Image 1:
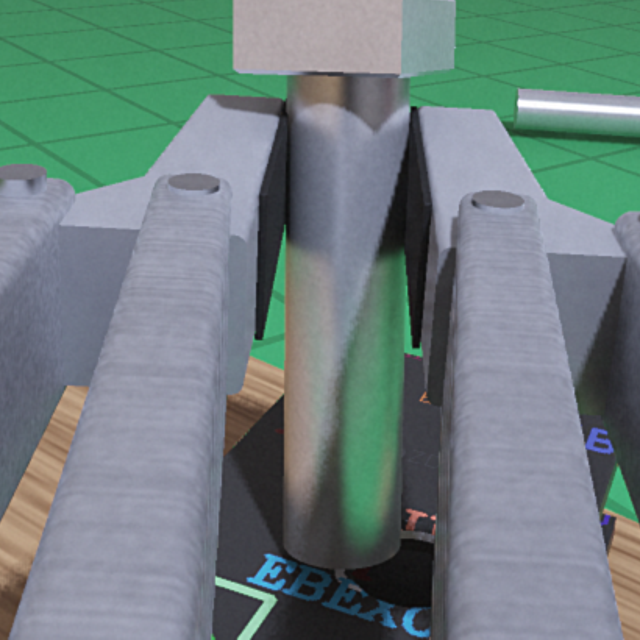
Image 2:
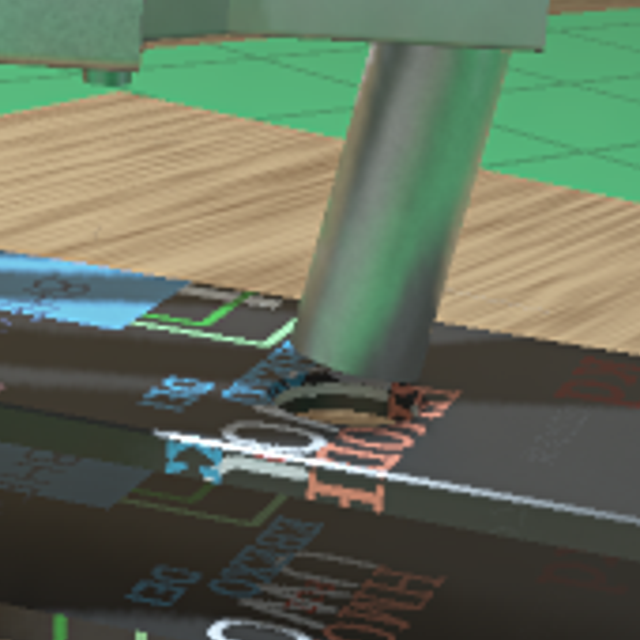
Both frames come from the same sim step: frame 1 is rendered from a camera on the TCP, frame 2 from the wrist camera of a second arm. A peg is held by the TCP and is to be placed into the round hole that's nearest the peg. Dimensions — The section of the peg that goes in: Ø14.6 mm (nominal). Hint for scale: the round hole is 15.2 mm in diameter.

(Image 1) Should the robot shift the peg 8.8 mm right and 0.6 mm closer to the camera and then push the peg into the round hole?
Not yet. Swing the peg's back end 3° right and 11° closer to the camera, pivoting on its tip. Then make that move, and slide it straight in.
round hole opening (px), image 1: [411, 561]
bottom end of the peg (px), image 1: [341, 541]
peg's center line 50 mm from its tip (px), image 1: [347, 142]
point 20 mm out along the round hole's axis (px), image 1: [423, 420]
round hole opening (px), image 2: [347, 397]
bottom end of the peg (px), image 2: [354, 357]
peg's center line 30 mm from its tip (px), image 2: [429, 91]
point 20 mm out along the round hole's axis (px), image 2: [362, 211]
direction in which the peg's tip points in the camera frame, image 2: [-0.27, 0.95, 0.14]
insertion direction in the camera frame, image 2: [-0.08, 0.98, 0.20]
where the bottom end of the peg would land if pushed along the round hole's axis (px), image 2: [353, 372]
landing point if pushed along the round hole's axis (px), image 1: [341, 552]
